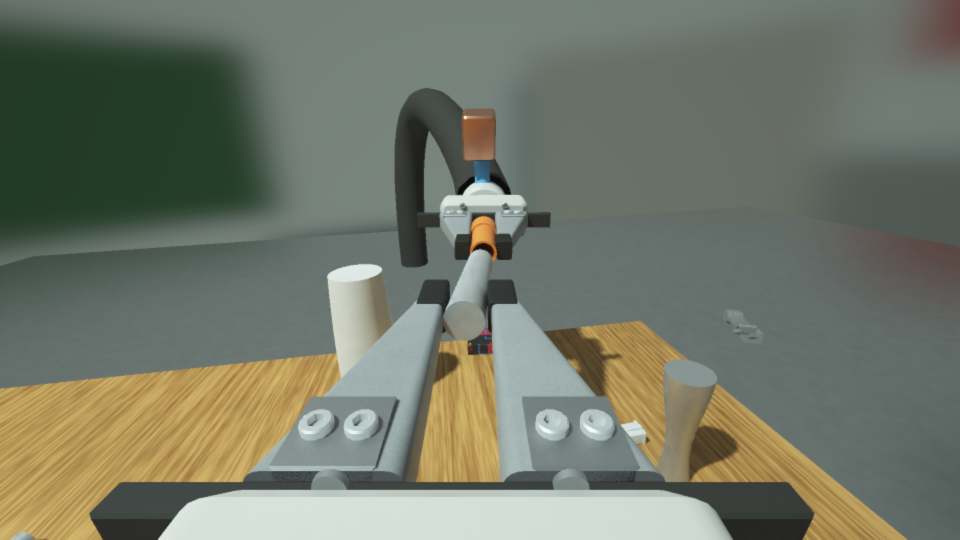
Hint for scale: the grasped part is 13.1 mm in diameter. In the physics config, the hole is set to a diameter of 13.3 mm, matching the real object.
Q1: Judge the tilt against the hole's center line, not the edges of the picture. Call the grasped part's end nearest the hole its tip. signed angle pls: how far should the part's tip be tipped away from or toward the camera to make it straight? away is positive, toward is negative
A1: -7°
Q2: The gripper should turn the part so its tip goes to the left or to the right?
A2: So the tip goes to the left.
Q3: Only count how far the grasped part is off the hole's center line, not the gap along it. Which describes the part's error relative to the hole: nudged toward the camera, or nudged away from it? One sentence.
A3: It's nudged toward the camera.
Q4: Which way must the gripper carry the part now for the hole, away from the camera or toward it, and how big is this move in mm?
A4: Away from the camera, 2.5 mm.
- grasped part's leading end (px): (480,261)
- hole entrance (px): (483,253)
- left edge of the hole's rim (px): (472,253)
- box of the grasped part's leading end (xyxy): [468, 249, 492, 273]
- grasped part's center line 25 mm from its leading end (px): (477,273)
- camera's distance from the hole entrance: 21.9 cm
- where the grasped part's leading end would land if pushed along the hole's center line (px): (480,249)
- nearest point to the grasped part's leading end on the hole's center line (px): (483,266)
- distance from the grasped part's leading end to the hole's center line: 2.9 mm
